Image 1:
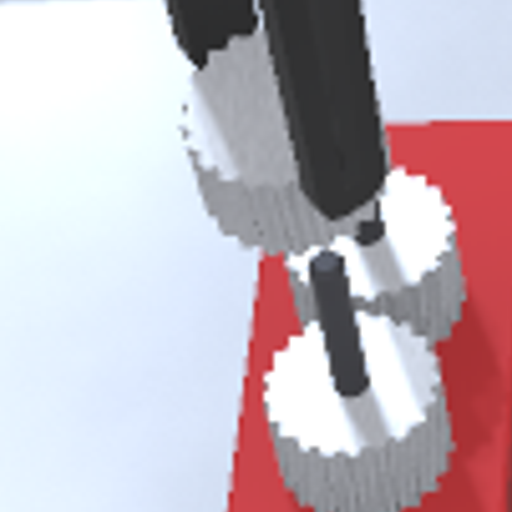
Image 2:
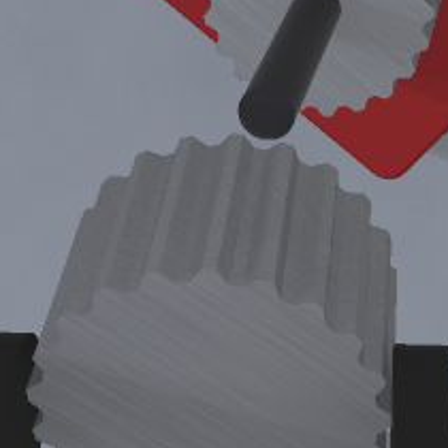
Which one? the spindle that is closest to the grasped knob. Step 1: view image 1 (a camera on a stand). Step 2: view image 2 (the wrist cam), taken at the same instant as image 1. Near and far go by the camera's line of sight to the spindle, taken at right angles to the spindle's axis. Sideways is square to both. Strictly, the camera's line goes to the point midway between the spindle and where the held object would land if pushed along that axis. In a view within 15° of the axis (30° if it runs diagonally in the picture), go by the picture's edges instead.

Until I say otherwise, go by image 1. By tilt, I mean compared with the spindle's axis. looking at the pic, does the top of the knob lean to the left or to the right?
left
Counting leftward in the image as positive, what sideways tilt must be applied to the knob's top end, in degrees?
-2°
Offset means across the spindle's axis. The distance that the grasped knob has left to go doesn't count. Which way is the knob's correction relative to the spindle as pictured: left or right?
Right
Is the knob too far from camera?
No
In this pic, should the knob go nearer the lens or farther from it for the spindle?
Farther
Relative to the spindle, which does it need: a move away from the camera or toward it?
away
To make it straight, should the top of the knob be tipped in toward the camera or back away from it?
It should be tipped 8 degrees back away from the camera.
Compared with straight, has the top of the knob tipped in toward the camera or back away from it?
It has tipped 8 degrees in toward the camera.
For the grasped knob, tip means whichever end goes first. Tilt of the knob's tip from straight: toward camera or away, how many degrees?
Away, 8°
